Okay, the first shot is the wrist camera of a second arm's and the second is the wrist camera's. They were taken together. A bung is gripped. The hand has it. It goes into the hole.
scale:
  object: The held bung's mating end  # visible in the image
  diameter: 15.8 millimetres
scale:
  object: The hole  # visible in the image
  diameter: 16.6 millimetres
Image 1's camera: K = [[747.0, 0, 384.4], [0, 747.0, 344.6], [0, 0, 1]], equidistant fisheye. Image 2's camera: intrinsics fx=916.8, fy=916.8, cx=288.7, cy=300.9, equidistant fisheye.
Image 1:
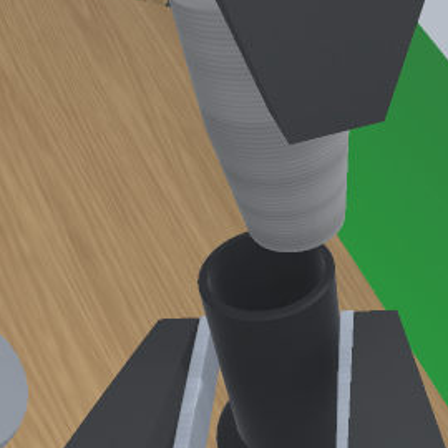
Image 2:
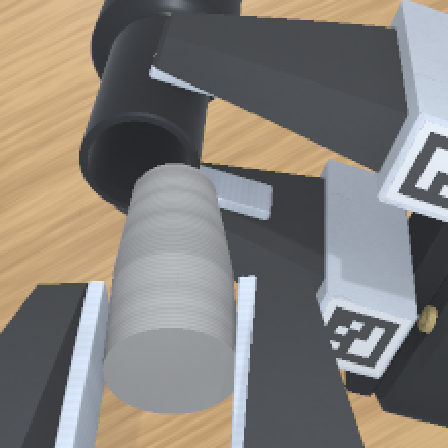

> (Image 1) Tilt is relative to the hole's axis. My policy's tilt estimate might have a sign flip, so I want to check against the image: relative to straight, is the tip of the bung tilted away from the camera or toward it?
The tip is tilted away from the camera.

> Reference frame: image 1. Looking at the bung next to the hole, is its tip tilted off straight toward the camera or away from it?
Its tip is tilted off away from the camera.

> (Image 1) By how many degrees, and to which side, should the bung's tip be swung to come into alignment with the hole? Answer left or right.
3 degrees, left

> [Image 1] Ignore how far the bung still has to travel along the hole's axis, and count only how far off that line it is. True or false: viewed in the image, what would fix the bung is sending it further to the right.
False

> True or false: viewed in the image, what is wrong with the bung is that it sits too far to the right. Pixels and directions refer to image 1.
True

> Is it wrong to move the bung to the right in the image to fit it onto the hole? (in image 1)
Yes

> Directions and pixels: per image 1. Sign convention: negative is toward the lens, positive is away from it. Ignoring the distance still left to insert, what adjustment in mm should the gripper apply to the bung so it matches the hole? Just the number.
6.6

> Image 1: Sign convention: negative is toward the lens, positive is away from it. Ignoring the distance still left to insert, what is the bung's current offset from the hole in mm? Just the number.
-6.6

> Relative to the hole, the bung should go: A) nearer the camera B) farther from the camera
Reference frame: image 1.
B
